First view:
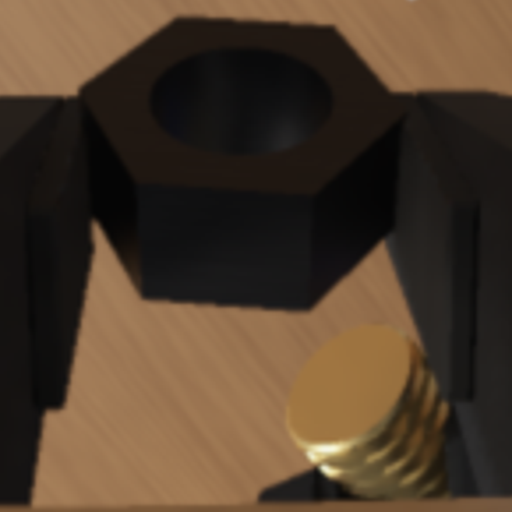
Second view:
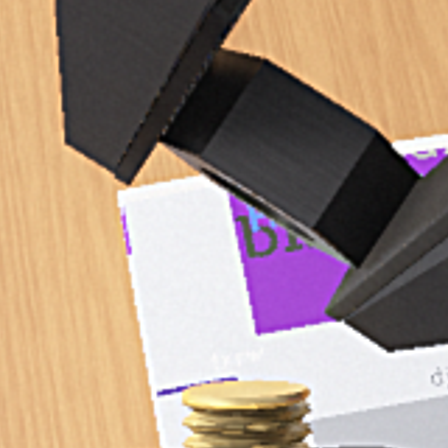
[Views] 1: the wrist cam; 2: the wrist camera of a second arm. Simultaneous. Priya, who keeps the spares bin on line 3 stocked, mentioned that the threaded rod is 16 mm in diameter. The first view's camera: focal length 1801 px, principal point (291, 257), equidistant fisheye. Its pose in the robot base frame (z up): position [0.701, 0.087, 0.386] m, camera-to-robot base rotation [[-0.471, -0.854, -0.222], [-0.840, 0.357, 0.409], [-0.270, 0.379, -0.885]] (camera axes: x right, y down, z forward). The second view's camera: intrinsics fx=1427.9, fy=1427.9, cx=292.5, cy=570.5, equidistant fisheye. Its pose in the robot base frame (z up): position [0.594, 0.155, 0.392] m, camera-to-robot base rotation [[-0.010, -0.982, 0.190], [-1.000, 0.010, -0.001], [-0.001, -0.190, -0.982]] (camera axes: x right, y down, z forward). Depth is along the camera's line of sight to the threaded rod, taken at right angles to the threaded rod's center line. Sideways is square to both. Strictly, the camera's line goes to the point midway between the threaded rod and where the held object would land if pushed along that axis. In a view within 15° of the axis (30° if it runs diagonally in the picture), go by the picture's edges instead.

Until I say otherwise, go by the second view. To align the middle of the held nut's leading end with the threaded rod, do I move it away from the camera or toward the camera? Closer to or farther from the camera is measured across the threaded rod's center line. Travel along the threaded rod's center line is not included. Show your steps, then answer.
The second view: leading end at (257, 204), threaded rod at (246, 388)
The first view: leading end at (240, 216), threaded rod at (347, 384)
Let g be the gap along the axis, d the offset away from the second view's camera, and s the offset to the right in the second view
s ≈ 1.9 mm
In the second view it looks 22.1 mm out along the axis: 0.99 g + 0.14 d = 22.1
In the first view it looks 3.7 mm across the axis (right is positive): 0.52 d + 0.85 s = 3.7
Solving: g = 21.8 mm, d = 4.0 mm
Answer: Toward
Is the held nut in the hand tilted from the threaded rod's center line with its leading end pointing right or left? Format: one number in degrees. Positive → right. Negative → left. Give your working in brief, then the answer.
Leading end at (257, 204)
10 mm back along its center line: (303, 135)
If it were straight, that would be at (255, 121)
The difference has a component of 47.6 px right
At about 8.4 px/mm, that's 47.6 / 8.4 = 5.7 mm
Its rear end leans asin(5.7 / 10) = 35° that way, so its leading end points left
Answer: -35
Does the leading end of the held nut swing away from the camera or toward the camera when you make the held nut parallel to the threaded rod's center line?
Away
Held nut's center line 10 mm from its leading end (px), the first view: (241, 131)
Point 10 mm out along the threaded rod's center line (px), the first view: (292, 327)
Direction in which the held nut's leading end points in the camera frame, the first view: [-0.02, 0.75, 0.66]
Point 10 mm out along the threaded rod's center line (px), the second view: (243, 304)
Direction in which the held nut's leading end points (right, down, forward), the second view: [-0.55, 0.83, 0.13]
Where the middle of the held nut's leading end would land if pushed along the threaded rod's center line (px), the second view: (261, 383)
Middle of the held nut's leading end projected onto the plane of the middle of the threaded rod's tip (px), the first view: (363, 347)
